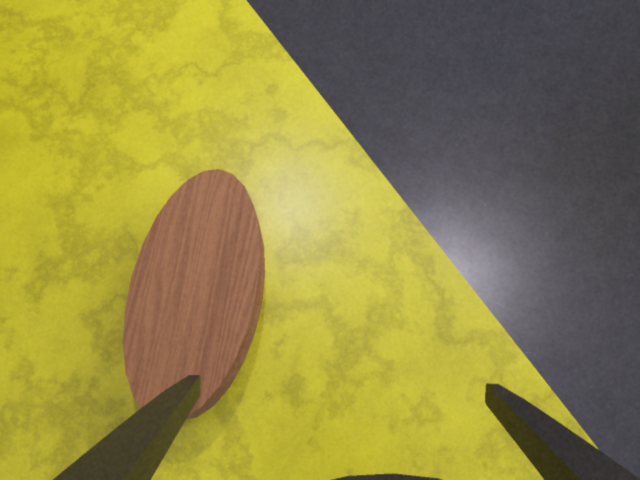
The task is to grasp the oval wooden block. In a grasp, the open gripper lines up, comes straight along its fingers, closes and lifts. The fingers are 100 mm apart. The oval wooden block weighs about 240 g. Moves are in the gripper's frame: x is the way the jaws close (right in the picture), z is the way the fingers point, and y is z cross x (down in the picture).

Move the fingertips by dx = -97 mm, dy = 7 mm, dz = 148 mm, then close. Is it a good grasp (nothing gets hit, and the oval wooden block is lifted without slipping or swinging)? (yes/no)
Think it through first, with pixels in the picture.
Open fingertips: [116, 300] and [263, 304]
Their height above the table: 22 mm
Way in: clear.
The fingers overlap it by 16 mm from their tips.
Width at the pads: 83 mm
Once gripped, the pads press on it about 5° from head-on.
Weight: about 240 g
Center of mass: [200, 289]
The pads can hold that.
Answer: yes
